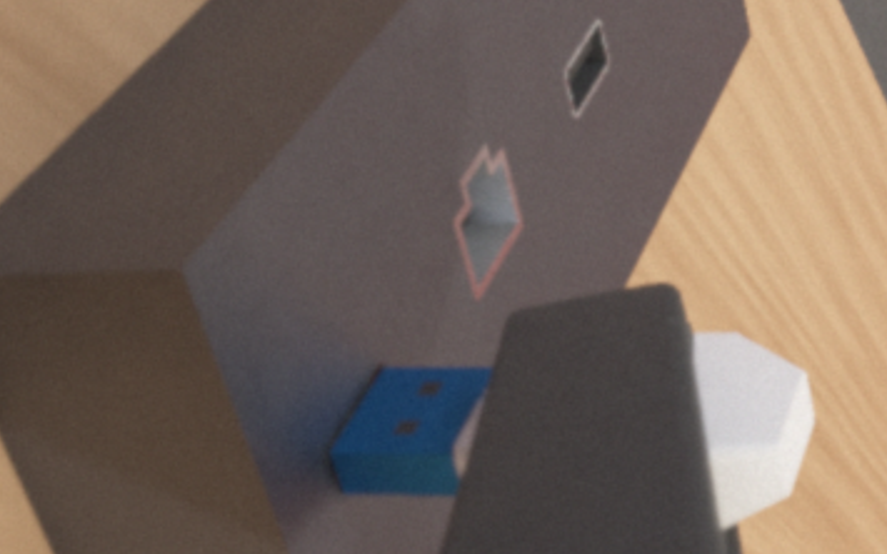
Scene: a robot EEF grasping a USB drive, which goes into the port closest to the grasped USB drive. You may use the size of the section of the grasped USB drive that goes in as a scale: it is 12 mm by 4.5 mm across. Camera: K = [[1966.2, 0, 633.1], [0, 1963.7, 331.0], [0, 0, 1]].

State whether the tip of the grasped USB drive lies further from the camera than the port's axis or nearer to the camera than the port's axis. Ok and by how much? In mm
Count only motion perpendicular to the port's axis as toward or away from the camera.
0 mm
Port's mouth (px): [361, 427]
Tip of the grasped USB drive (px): [362, 429]
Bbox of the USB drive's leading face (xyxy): [326, 365, 396, 496]
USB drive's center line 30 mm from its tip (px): [710, 432]
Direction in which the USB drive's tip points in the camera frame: [-0.94, 0.01, 0.33]
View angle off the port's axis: 63°

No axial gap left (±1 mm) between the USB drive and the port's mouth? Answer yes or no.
Yes
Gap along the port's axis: 0 mm
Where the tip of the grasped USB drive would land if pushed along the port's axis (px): [361, 429]
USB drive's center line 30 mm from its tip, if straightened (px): [710, 431]
